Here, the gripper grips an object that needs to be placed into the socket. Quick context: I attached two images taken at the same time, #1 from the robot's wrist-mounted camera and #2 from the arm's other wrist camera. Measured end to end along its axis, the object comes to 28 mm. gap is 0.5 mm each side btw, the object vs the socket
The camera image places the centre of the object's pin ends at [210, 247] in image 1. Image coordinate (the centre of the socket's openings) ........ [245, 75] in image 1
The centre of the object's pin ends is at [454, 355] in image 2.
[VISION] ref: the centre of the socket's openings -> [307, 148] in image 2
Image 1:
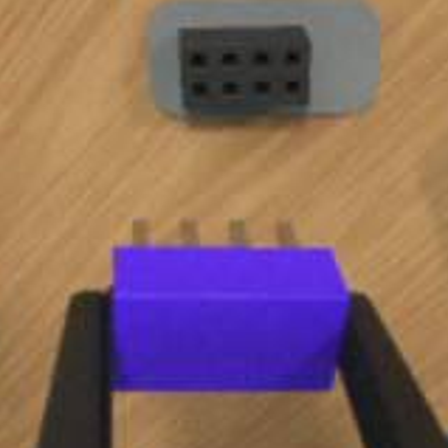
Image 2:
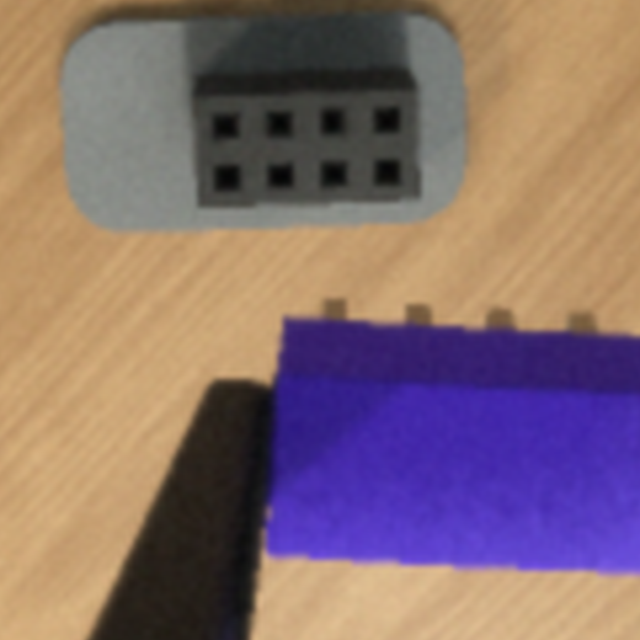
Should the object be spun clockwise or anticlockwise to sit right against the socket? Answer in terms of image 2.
anticlockwise
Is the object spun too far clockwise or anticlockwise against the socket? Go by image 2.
clockwise
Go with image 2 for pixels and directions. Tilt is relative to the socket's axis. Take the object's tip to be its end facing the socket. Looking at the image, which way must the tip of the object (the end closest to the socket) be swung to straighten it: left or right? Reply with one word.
left
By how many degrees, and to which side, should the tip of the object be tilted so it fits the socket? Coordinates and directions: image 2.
4° to the left
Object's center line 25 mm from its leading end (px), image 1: [226, 333]
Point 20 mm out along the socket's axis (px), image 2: [312, 185]
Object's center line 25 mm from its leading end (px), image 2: [468, 462]
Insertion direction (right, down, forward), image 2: [-0.05, -0.18, 0.98]
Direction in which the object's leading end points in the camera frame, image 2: [0.02, -0.18, 0.98]
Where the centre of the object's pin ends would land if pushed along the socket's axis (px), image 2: [384, 141]
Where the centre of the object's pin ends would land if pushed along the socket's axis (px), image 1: [201, 79]
